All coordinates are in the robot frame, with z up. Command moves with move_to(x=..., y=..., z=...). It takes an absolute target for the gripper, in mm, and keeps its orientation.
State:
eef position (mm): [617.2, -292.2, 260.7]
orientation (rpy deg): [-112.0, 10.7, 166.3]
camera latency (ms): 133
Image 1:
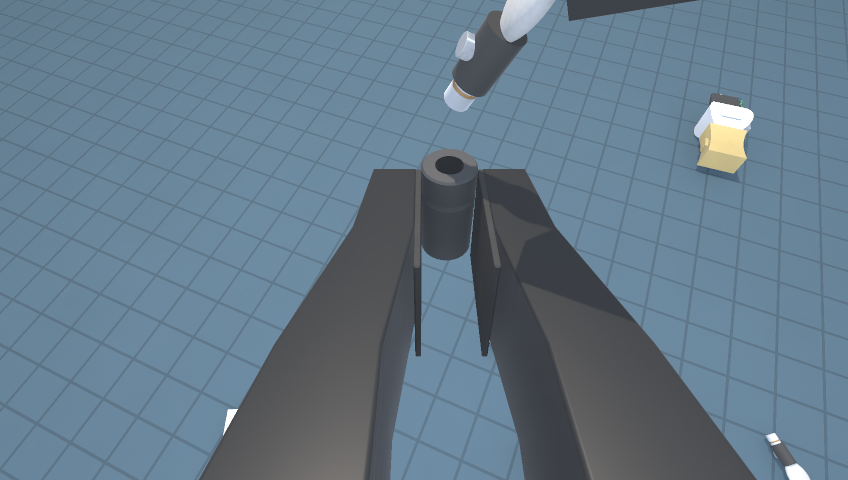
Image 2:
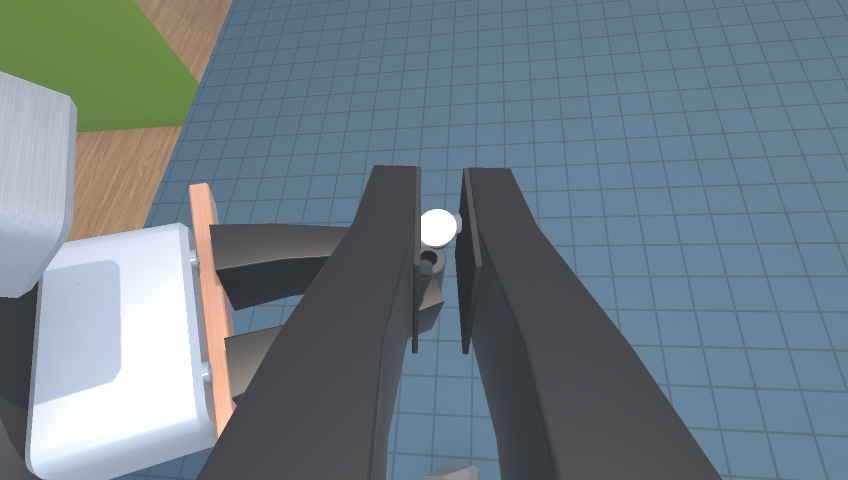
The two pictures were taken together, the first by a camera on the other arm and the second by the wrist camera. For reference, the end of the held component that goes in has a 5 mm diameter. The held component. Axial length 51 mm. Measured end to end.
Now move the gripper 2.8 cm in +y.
move_to(x=617.2, y=-264.2, z=260.7)
